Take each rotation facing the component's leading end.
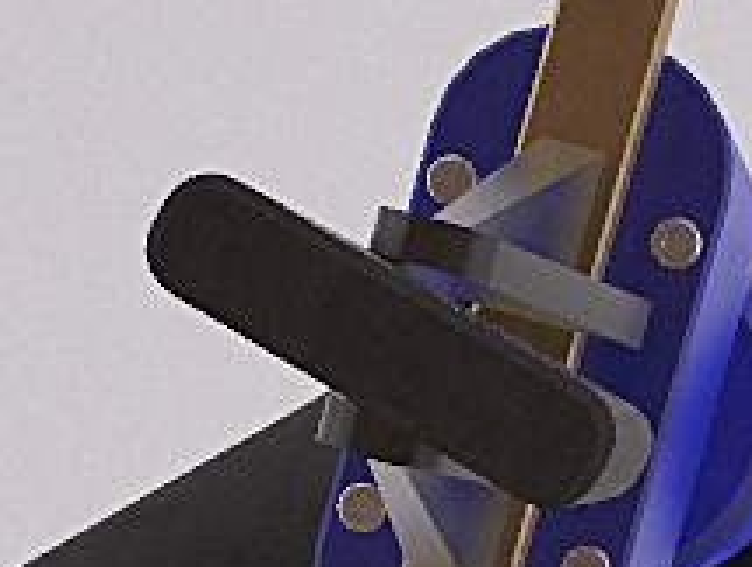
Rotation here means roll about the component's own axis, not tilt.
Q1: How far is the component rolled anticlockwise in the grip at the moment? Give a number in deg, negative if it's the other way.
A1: -15
